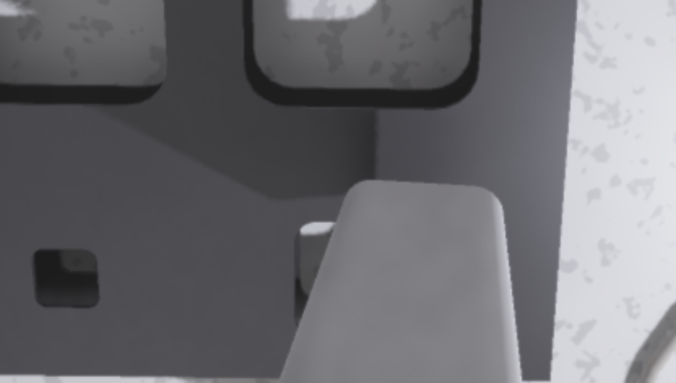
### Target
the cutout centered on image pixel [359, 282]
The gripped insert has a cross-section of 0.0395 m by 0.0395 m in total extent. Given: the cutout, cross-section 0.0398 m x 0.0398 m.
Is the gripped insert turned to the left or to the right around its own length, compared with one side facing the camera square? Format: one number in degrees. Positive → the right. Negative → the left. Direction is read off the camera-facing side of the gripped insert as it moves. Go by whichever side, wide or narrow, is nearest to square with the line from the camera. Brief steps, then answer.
Across its tip, its midline runs from x=348, y=248 to x=497, y=259
Square to the camera, that would run from x=348, y=243 to x=497, y=265
So it's rolled about 5° to the left
Answer: -5
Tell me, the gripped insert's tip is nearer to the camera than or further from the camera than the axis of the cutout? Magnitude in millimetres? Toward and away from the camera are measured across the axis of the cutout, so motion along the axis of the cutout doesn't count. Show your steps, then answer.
Tip at x=421, y=254, cutout at x=359, y=282
Gap along the axis ≈ 31.1 mm
Pushed straight in, it lands at x=414, y=195
Its miss has a component of 85.0 px nearer to the camera
Scale that way ≈ 3.02 px/mm
Offset = 85.0 / 3.02 = 28.1 mm
Answer: 28.1 mm nearer
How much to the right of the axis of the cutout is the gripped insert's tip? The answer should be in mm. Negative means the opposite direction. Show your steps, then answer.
Tip at x=421, y=254, cutout at x=359, y=282
Gap along the axis ≈ 31.1 mm
Pushed straight in, it lands at x=414, y=195
Its miss has a component of 58.5 px to the right
Scale that way ≈ 3.32 px/mm
Offset = 58.5 / 3.32 = 17.6 mm
Answer: 17.6
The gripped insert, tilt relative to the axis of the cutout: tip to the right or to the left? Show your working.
Tip at x=421, y=254
30 mm back along its center line: x=413, y=332
If it were straight, that would be at x=432, y=334
The difference has a component of 18.6 px to the left
At about 4.76 px/mm, that's 18.6 / 4.76 = 3.9 mm
Its tail end leans asin(3.9 / 30) = 7° that way, so its tip points to the right
Answer: right
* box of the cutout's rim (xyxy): [293, 221, 426, 340]
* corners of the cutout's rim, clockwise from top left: x=293, y=221, x=426, y=223, x=422, y=340, x=294, y=338
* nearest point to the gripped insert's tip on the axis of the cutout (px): x=357, y=354
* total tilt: 8°
